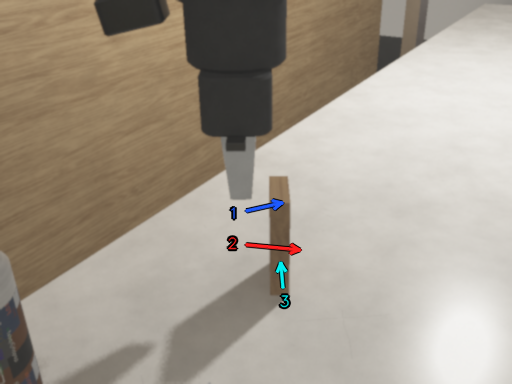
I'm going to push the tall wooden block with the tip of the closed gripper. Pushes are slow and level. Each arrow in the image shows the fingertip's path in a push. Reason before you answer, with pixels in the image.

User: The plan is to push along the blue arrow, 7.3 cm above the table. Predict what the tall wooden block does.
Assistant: Center of mass: [279, 235]
Path: [246, 210] to [281, 202]
The push is 7.3 cm up, and the edge of the base is 0.9 cm past the center of mass.
Tipping takes table friction over about 0.1, and most tables have more.
Answer: It starts to tip over.
